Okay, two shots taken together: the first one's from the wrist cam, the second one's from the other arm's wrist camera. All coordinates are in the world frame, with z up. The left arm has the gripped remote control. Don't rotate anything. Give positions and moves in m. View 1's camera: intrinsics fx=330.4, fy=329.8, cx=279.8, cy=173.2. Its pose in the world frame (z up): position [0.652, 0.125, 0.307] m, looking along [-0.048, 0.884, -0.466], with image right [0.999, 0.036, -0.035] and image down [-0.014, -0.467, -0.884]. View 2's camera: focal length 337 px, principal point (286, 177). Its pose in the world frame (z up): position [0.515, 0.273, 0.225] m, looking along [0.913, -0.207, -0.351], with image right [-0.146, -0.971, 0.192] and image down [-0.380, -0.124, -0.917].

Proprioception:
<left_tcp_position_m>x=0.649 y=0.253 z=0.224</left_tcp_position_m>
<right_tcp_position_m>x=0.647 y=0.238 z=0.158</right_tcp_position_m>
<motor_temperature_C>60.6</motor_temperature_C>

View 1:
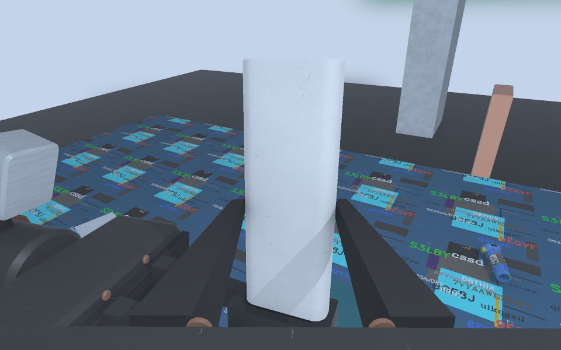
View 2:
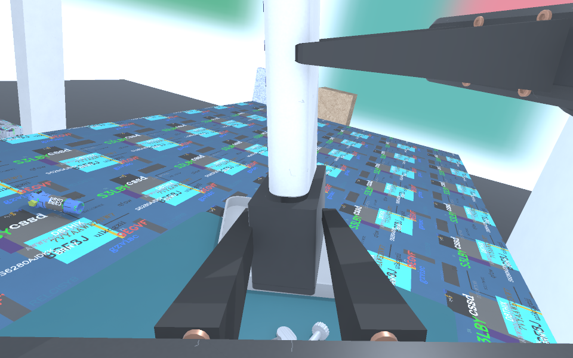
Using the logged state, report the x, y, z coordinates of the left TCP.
x=0.649 y=0.253 z=0.224

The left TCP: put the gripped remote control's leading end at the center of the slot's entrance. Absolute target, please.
x=0.647 y=0.254 z=0.223
